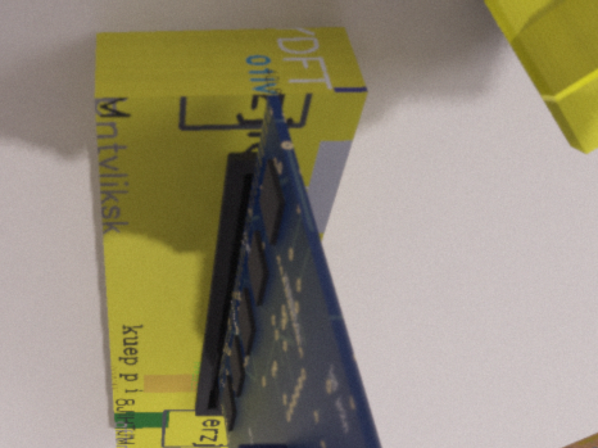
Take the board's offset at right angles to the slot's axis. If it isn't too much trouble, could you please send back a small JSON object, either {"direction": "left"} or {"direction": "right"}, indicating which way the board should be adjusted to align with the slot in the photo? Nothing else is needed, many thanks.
{"direction": "left"}

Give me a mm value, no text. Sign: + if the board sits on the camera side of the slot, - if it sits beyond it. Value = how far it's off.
15.9

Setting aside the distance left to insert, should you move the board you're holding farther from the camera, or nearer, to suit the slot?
Farther

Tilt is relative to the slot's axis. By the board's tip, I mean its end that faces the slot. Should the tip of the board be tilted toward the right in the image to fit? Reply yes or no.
yes

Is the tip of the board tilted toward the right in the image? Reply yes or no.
no
